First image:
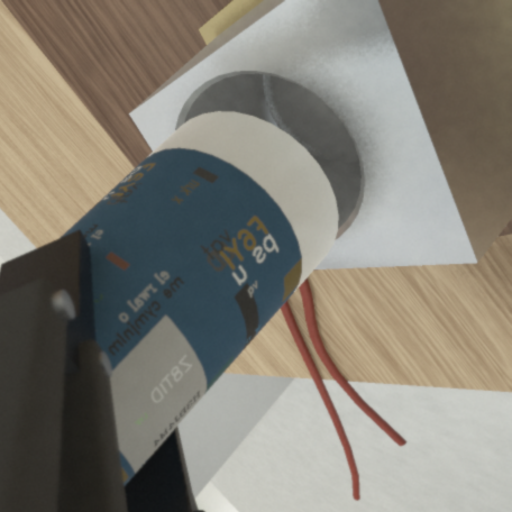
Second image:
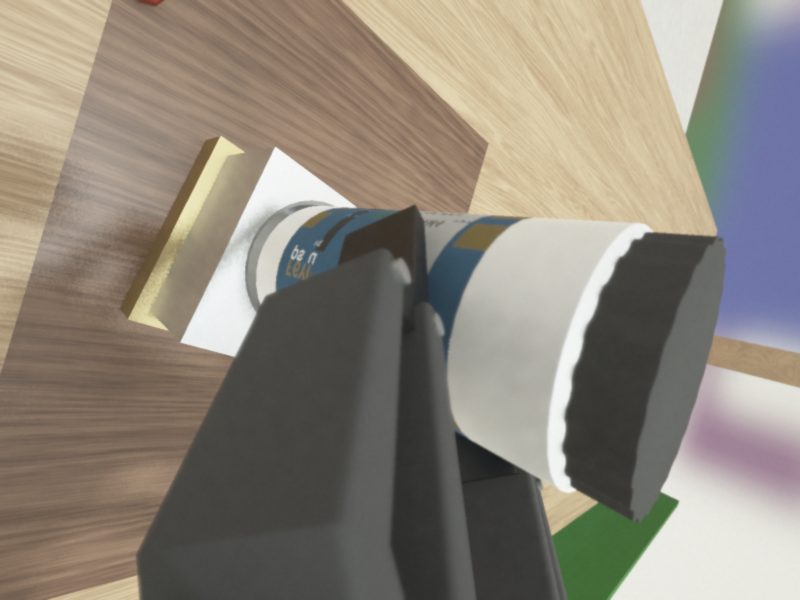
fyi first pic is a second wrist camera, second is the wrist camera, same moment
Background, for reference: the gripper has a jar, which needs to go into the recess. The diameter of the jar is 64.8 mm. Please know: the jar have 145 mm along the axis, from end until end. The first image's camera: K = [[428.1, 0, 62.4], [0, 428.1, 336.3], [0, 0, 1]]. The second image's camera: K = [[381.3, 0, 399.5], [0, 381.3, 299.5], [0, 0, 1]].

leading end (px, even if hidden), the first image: (243, 199)
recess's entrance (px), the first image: (255, 174)
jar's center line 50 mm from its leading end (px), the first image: (147, 297)
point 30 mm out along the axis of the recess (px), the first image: (201, 229)
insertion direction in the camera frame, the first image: [0.70, -0.69, 0.20]
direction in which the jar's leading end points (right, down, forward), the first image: [0.70, -0.69, 0.20]
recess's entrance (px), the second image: (314, 271)
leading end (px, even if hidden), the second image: (320, 275)
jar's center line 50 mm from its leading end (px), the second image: (389, 295)
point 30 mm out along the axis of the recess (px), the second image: (349, 281)
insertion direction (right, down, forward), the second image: [-0.68, -0.20, 0.70]
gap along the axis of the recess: 10.8 mm
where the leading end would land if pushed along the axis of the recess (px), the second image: (309, 271)
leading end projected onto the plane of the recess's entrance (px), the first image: (262, 179)
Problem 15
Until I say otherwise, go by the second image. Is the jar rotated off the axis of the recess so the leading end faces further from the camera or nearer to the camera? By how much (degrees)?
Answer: 0 degrees
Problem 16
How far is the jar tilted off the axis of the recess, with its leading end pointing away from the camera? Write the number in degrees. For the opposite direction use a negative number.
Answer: 0
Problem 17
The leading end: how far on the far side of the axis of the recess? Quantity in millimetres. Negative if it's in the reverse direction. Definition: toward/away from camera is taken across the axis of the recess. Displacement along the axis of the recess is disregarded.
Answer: -2.9
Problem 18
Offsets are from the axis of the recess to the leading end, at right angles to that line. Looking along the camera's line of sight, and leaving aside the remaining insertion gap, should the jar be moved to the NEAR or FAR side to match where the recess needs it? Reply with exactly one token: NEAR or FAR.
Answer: FAR
